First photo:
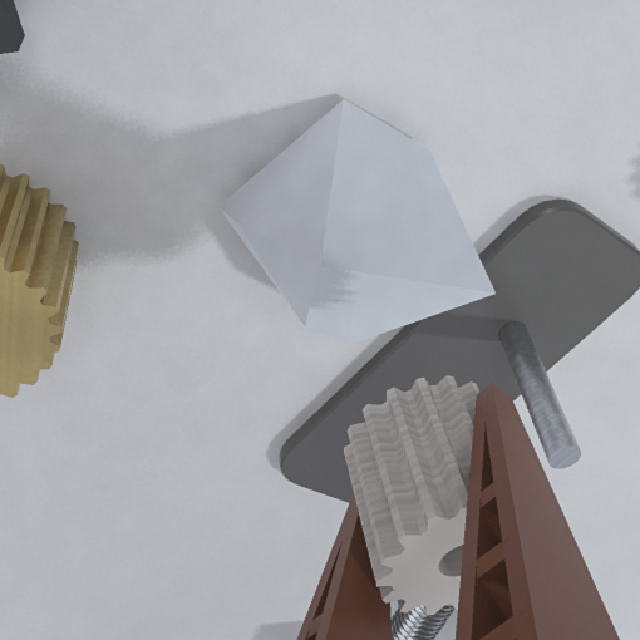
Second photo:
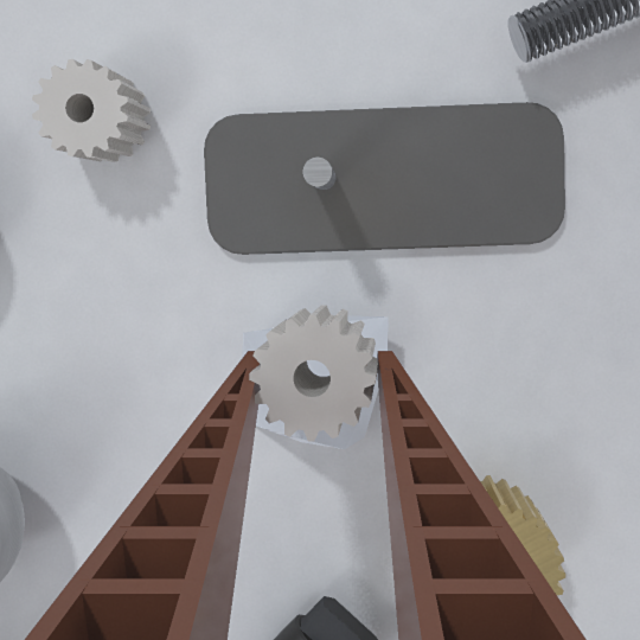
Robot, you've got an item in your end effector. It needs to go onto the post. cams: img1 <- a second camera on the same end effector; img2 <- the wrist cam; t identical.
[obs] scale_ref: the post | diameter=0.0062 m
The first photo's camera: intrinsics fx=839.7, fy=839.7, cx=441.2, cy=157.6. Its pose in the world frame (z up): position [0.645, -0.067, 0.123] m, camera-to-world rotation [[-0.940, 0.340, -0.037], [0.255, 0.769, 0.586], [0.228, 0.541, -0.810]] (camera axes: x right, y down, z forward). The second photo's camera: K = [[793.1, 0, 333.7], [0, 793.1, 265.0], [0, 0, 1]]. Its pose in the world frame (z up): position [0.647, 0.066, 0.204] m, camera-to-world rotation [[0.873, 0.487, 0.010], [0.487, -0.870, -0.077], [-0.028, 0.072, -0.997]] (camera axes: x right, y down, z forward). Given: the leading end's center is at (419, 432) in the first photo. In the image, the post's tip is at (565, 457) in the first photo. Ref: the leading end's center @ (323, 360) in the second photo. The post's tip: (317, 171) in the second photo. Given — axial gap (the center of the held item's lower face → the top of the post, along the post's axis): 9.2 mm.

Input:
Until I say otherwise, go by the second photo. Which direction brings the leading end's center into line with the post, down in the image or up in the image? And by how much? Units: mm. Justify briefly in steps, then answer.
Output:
Leading end at (323, 360), post at (317, 171)
Gap along the axis ≈ 9.2 mm
Pushed straight on, it lands at (325, 352)
Its miss has a component of 180.2 px down in the image
Scale that way ≈ 4.67 px/mm
Offset = 180.2 / 4.67 = 38.6 mm
Answer: Up, 38.6 mm
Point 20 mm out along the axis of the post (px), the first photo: (608, 561)
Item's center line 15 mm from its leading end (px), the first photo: (450, 521)
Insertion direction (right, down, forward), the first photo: [-0.23, -0.54, 0.81]
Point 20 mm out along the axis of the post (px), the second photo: (312, 167)
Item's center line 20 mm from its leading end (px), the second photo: (312, 377)
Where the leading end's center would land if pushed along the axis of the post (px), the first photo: (407, 384)
